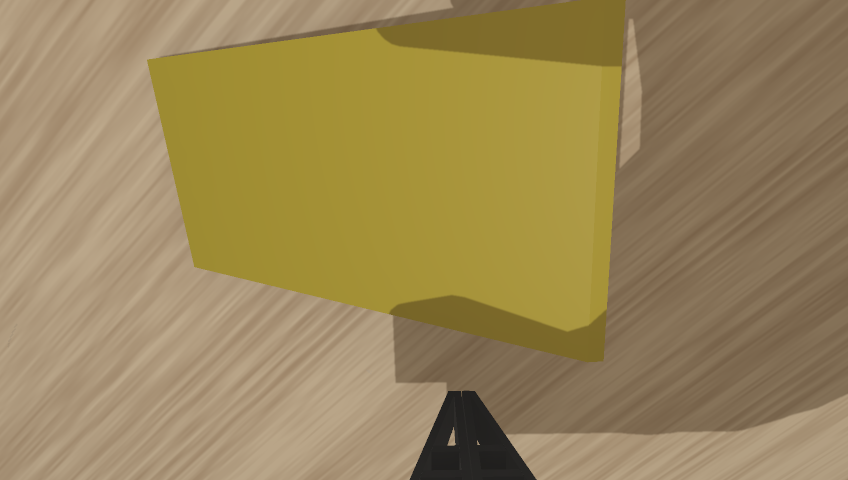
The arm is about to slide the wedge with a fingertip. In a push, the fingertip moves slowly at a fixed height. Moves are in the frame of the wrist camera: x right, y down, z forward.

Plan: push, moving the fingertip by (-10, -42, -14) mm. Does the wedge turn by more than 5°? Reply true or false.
false

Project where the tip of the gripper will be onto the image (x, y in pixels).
(417, 214)

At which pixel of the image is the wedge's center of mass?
(400, 167)
